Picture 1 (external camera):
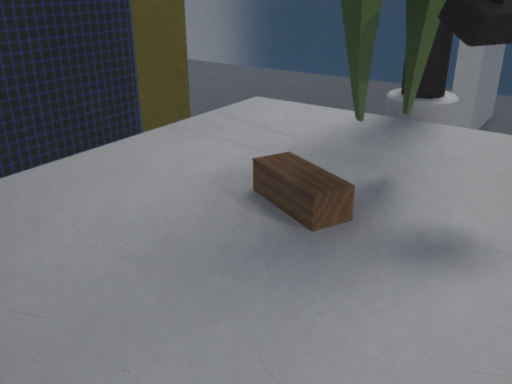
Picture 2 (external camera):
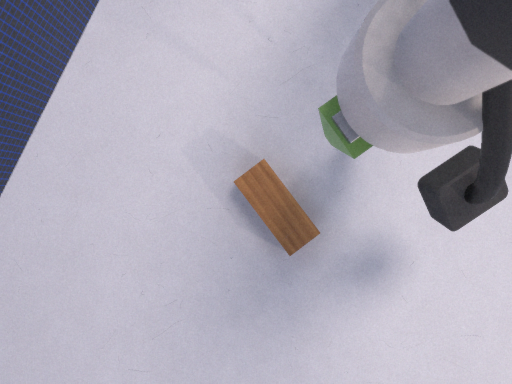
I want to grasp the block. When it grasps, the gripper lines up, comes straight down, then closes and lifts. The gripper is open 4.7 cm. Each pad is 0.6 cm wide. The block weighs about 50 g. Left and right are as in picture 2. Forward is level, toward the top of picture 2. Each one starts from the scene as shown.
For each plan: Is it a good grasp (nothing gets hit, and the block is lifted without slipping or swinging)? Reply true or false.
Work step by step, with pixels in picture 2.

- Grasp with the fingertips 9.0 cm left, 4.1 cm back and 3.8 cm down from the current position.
Open fingertips: (229, 186) and (270, 157)
Their height above the table: 1.4 cm
Way in: clear.
The fingers overlap it by 1.3 cm from their tips.
Width at the pads: 3.4 cm
Once gripped, the pads press on it head-on.
Weight: about 50 g
Center of mass: (276, 207), 4.2 cm horizontally from the middle of where it's gripped
The pads can hold that.
Answer: true

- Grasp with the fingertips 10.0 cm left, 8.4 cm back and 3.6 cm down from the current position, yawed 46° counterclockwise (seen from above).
Open fingertips: (235, 243) and (242, 193)
Their height above the table: 1.6 cm
Way in: a finger hits the block at (240, 190).
Answer: false

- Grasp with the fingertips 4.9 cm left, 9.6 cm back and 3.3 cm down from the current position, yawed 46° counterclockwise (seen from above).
Open fingertips: (290, 256) and (297, 206)
Their height above the table: 2.0 cm
Way in: a finger hits the block at (296, 203).
Answer: false

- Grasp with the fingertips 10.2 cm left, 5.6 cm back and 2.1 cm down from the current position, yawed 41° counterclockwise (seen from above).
Open fingertips: (230, 213) and (242, 162)
Their height above the table: 3.1 cm
Way in: clear.
Between the pads: nothing. They close 0.4 cm short of it.
Answer: false

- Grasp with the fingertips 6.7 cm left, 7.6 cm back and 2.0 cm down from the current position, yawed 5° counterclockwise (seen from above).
Open fingertips: (254, 227) and (294, 193)
Their height above the table: 3.2 cm
Way in: clear.
Between the pads: nothing. They close 0.5 cm short of it.
Answer: false
